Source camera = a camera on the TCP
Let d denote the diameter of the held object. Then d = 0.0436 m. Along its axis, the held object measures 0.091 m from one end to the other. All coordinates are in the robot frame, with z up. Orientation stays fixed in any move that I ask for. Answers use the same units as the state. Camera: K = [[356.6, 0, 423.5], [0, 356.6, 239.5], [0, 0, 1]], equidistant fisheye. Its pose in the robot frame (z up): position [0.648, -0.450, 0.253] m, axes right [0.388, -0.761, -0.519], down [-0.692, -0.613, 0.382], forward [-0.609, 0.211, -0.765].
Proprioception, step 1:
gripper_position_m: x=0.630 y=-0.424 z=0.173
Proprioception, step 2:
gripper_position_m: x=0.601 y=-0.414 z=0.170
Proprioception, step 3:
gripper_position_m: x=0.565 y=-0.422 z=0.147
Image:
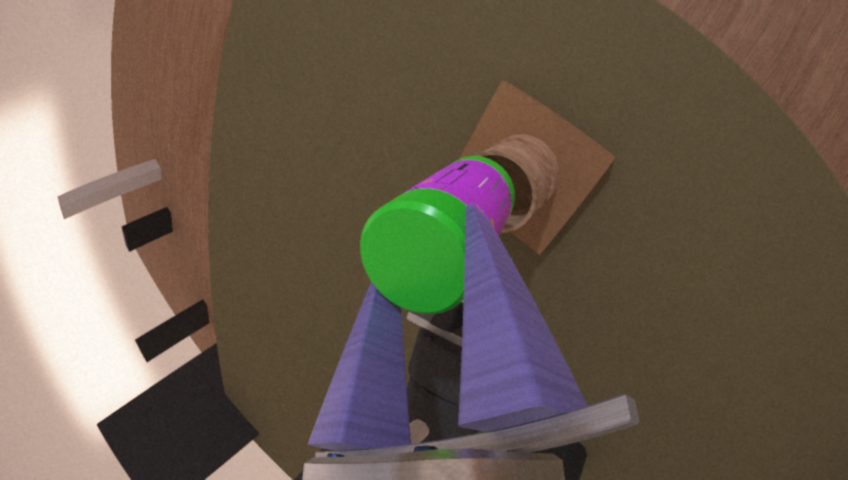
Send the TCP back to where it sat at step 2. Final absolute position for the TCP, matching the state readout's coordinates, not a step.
x=0.601 y=-0.414 z=0.170
